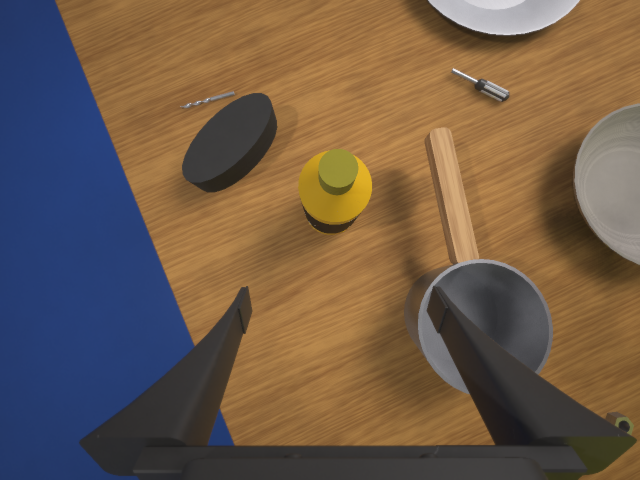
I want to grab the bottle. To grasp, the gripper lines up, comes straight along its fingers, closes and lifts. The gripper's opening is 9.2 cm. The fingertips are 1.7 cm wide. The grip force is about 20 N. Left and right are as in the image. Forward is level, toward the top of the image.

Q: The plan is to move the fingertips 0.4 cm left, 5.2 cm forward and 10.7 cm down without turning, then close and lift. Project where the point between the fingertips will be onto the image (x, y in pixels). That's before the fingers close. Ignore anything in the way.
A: (326, 228)

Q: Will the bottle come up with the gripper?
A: No.

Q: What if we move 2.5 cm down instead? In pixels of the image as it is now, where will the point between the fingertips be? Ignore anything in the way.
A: (336, 293)

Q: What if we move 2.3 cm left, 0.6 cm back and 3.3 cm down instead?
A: (300, 301)
